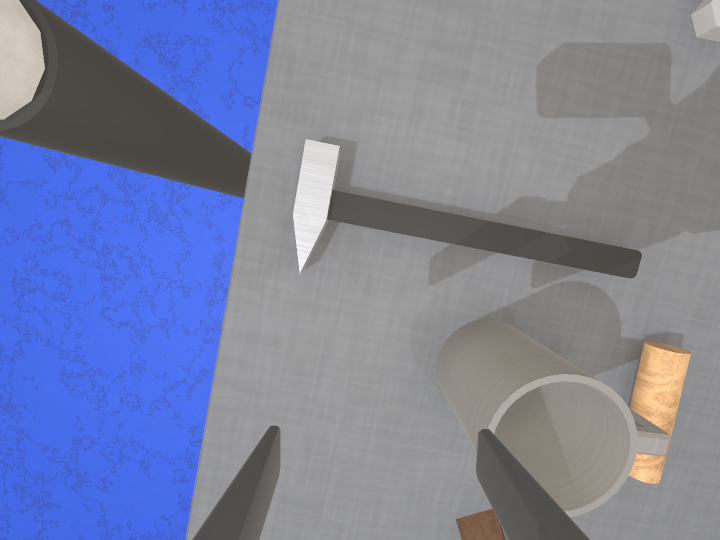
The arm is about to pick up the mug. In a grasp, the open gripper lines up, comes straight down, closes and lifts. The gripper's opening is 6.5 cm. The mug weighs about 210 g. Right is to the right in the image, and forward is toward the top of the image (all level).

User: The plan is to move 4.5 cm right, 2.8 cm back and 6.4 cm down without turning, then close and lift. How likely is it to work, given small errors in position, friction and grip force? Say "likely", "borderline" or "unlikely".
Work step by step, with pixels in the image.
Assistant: Open fingertips: [393, 423] and [518, 425]
Their height above the table: 7.5 cm
Way in: clear.
The fingers overlap it by 2.2 cm from their tips.
Width at the pads: 0.4 cm
Once gripped, the pads press on it about 10° from head-on.
Weight: about 210 g
Center of mass: [520, 395], 4.0 cm horizontally from the middle of where it's gripped
The pads can hold that.
Answer: likely

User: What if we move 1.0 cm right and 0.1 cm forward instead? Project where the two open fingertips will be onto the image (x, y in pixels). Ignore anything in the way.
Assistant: [309, 444] and [506, 447]

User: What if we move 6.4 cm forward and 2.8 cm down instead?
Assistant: [290, 249] and [459, 254]
